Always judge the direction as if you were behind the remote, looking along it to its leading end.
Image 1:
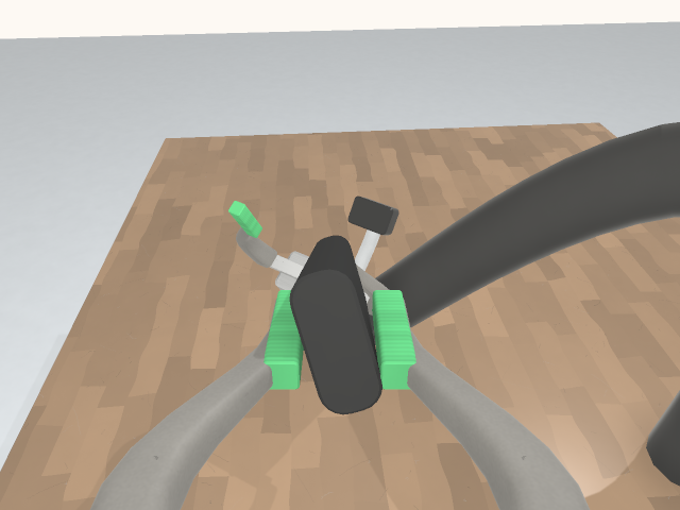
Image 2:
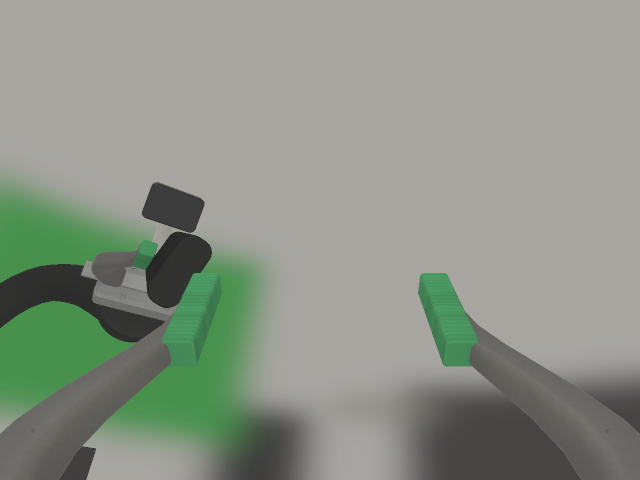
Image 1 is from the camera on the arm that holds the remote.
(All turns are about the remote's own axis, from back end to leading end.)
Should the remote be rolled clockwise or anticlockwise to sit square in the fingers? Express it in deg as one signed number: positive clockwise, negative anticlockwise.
+16
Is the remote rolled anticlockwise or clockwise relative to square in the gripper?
anticlockwise
